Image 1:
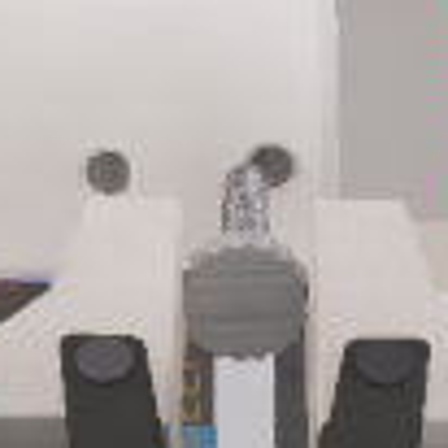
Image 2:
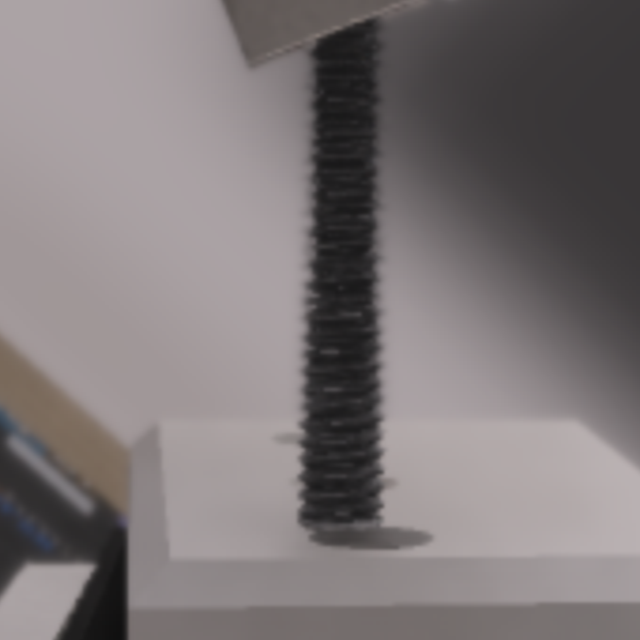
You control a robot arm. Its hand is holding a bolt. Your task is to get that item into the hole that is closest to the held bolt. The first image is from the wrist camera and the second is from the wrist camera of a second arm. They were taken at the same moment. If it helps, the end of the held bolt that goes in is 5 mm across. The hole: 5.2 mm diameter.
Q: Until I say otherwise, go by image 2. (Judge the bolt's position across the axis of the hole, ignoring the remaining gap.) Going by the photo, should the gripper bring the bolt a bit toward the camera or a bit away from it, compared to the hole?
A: A bit toward the camera, 2.8 mm.
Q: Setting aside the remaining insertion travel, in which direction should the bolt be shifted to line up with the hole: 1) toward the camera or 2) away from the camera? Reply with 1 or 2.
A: 1
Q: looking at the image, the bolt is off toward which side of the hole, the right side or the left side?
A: the left side
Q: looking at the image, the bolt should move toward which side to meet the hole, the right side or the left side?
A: the right side
